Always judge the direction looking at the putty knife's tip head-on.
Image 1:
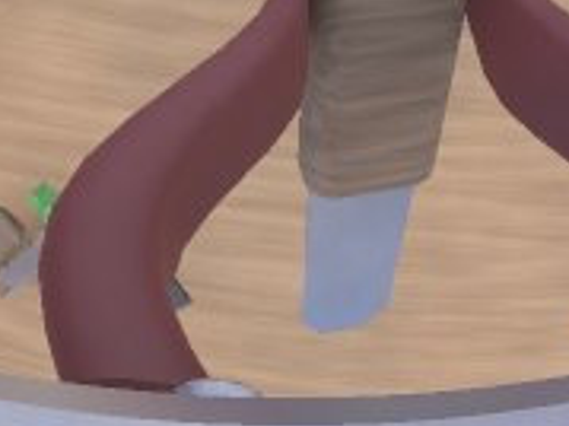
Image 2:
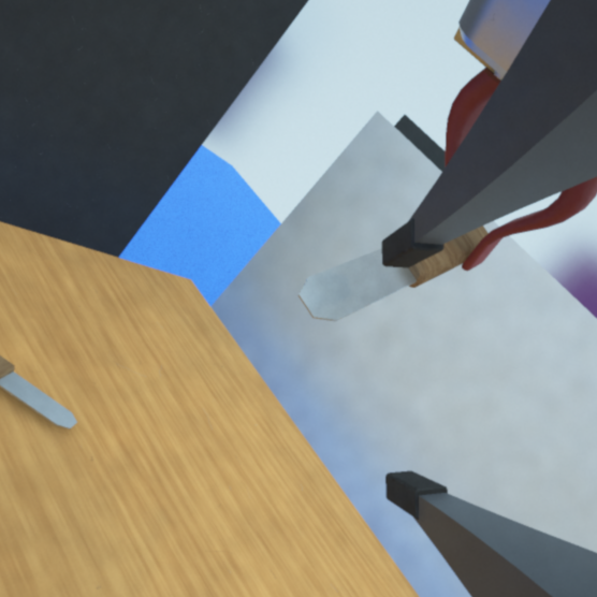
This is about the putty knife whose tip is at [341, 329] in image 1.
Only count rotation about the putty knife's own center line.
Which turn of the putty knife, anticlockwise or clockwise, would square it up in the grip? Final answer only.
anticlockwise
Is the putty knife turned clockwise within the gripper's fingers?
yes
